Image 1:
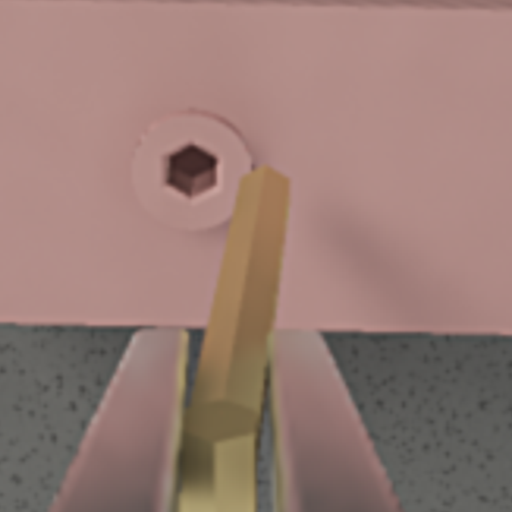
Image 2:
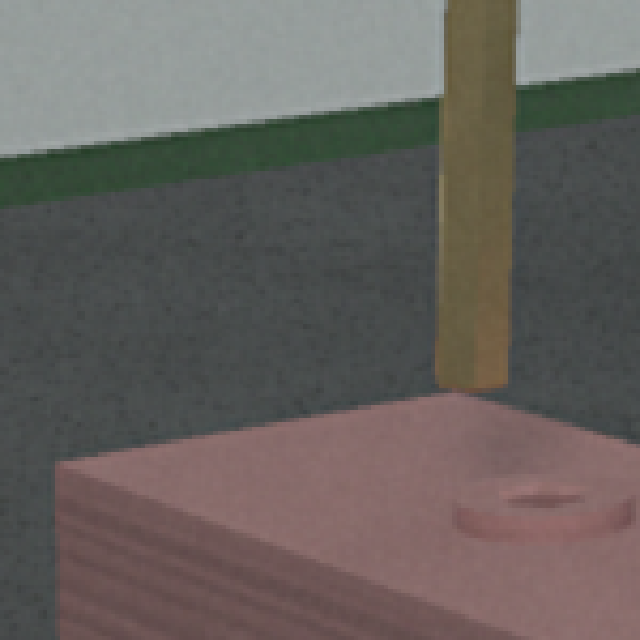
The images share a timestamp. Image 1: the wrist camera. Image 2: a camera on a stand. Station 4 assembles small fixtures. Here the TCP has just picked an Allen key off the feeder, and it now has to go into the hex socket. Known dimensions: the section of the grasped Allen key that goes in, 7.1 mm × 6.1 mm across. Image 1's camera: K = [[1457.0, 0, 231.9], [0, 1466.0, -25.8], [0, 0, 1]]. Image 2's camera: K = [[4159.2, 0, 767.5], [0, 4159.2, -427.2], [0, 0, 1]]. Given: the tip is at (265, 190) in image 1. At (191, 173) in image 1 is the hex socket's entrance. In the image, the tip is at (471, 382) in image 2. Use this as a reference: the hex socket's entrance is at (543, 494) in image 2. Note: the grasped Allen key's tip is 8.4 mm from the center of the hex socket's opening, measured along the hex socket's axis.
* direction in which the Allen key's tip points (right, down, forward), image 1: [0.08, -0.21, 0.97]
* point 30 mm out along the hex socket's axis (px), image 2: (537, 151)
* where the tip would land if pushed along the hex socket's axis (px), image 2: (473, 477)
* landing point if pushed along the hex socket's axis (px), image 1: (264, 166)
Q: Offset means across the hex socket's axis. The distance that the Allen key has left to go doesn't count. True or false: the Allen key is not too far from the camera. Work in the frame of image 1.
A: True
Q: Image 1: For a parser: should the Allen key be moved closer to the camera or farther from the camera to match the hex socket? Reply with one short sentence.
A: It should be moved farther from the camera.
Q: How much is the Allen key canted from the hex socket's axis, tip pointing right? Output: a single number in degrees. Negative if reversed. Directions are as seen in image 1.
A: 5
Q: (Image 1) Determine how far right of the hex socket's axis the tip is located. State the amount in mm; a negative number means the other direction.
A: 9.3
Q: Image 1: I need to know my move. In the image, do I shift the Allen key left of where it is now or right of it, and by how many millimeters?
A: Left of it, 9.3 mm
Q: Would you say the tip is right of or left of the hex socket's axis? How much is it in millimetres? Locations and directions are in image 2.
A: left, 6.2 mm
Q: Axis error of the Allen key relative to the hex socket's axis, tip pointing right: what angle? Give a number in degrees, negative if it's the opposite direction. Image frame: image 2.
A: -3
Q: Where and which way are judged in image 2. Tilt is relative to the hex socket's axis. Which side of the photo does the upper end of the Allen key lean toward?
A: The right.
